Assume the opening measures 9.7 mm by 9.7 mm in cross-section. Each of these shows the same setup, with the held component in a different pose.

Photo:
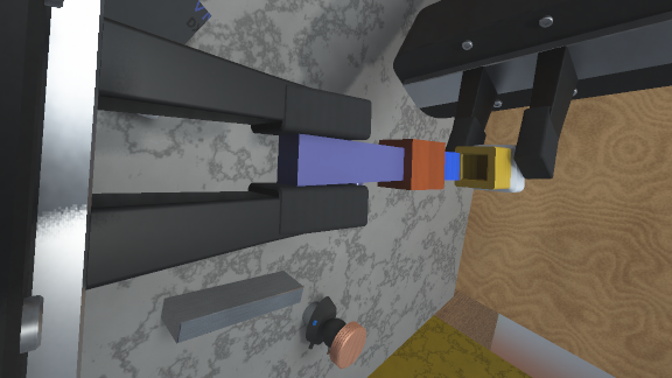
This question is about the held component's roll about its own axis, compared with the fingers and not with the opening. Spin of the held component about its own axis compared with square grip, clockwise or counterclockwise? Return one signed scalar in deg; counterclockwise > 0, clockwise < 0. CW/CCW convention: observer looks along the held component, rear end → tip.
0
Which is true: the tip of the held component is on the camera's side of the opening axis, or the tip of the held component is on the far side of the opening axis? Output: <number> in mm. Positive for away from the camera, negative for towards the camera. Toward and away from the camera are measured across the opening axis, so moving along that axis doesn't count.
0.0
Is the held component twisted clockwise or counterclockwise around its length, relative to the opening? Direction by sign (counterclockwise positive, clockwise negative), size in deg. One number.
0

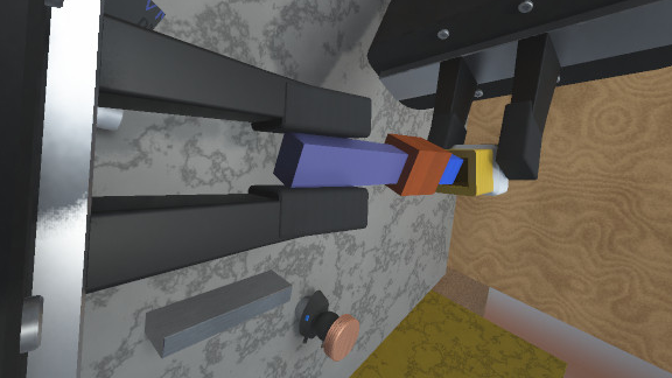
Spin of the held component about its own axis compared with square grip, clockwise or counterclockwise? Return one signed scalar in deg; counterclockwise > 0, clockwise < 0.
-24
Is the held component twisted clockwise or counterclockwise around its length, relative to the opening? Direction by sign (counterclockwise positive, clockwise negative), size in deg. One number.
-24

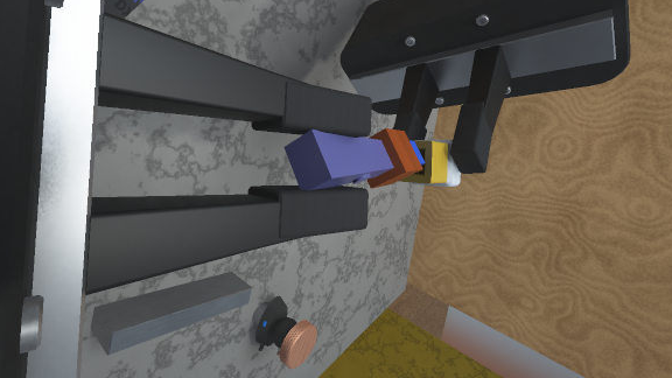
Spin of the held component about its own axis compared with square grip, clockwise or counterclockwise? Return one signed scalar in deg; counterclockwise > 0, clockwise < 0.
27
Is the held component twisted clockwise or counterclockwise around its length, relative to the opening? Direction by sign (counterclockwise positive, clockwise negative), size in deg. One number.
27

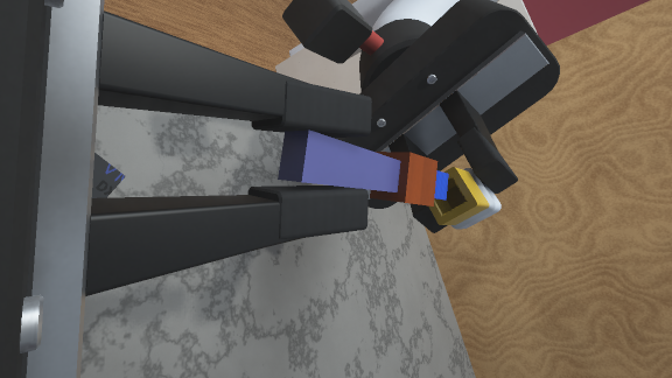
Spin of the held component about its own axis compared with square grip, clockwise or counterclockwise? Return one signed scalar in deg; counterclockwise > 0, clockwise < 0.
0
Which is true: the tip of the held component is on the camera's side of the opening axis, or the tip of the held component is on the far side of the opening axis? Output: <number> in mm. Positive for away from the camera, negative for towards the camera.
2.5
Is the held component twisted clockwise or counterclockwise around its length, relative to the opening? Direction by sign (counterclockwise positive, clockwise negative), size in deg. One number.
-36

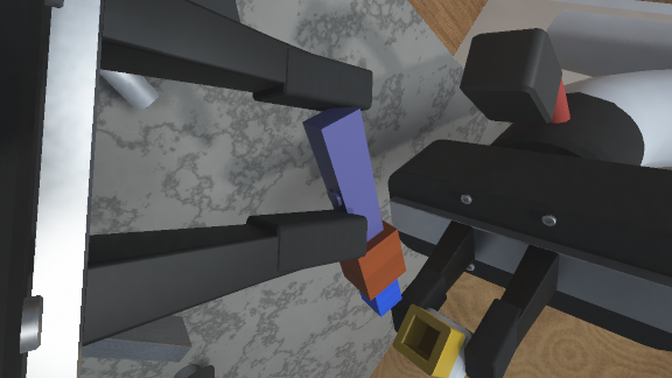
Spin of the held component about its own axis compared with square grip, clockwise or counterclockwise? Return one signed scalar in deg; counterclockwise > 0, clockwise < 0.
-28
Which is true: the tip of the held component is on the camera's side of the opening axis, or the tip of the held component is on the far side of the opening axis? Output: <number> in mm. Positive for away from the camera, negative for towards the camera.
7.1
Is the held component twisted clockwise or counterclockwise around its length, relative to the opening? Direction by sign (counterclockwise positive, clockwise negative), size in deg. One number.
-7
